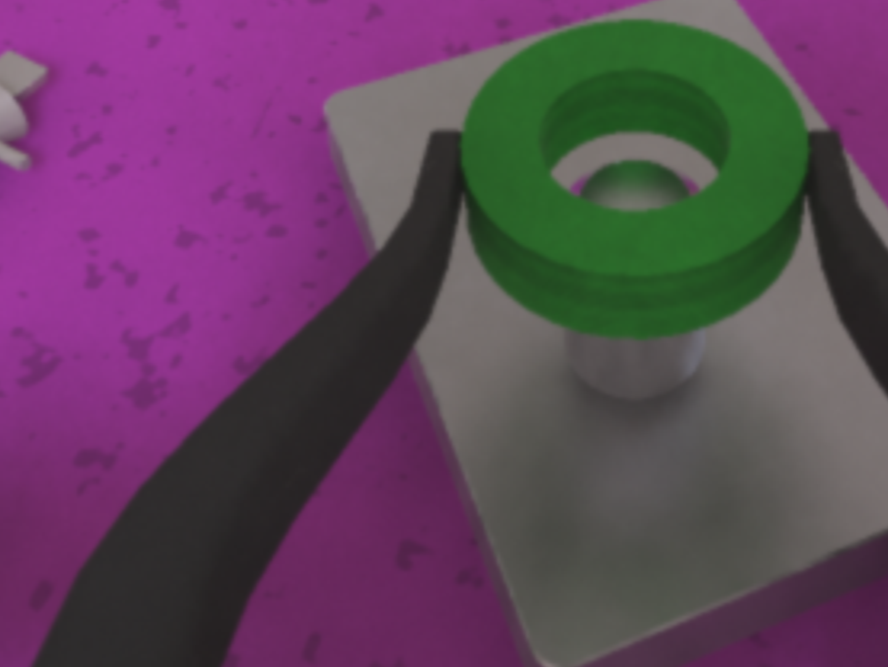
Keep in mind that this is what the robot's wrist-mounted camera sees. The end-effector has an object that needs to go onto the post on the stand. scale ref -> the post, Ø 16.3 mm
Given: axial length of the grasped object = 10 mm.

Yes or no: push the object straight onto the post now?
Yes. It's lined up and straight, so slide it straight on.
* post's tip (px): [634, 201]
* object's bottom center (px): [634, 200]
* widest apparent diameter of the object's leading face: 336 px
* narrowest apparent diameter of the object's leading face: 258 px
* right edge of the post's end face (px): [690, 201]
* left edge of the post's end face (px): [578, 201]
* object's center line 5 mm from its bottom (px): [634, 167]
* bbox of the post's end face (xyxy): [578, 159, 690, 245]
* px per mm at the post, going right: 9.1
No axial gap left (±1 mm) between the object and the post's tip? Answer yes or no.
yes
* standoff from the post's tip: 0.1 mm
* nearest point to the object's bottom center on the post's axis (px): [634, 200]
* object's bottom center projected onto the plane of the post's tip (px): [634, 201]
